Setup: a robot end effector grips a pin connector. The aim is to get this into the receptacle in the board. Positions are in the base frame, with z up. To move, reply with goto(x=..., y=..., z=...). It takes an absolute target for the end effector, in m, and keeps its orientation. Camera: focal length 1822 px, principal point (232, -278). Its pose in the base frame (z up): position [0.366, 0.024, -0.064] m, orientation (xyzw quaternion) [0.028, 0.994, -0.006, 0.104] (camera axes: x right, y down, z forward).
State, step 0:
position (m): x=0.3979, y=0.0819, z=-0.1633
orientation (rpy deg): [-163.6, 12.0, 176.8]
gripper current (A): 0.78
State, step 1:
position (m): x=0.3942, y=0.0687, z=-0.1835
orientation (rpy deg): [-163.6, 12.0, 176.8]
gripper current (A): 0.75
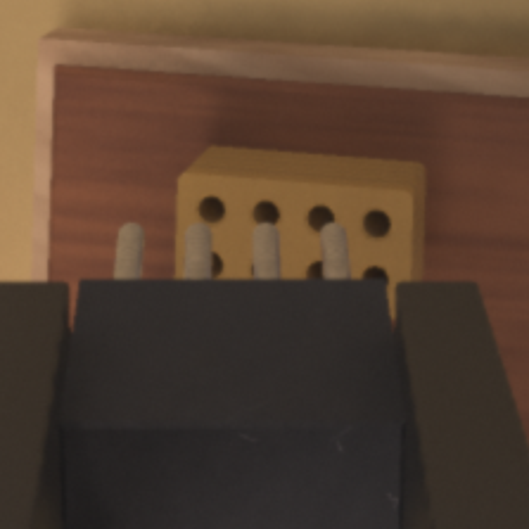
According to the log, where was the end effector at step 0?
x=0.3979, y=0.0819, z=-0.1633

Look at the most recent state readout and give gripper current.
0.75 A

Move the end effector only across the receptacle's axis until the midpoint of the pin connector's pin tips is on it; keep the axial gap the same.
goto(x=0.3948, y=0.0748, z=-0.1835)

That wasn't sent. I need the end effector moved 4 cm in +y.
goto(x=0.3942, y=0.1087, z=-0.1835)
